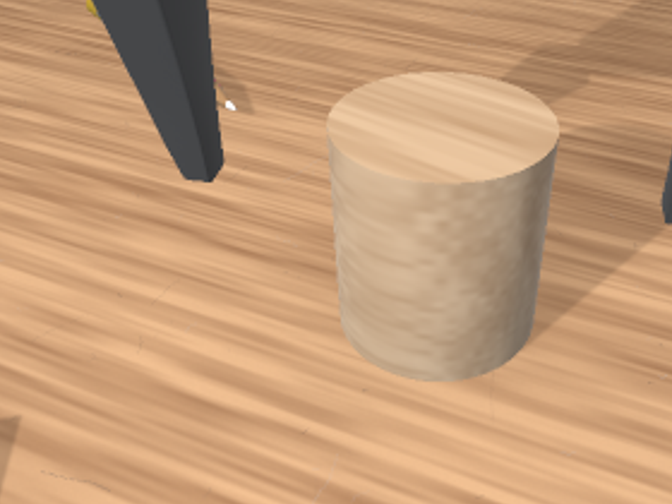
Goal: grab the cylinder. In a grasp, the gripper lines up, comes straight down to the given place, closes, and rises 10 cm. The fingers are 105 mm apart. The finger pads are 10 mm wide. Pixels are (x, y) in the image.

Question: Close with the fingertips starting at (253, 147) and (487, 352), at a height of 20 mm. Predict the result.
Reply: It's held firmly, and lifts cleanly.
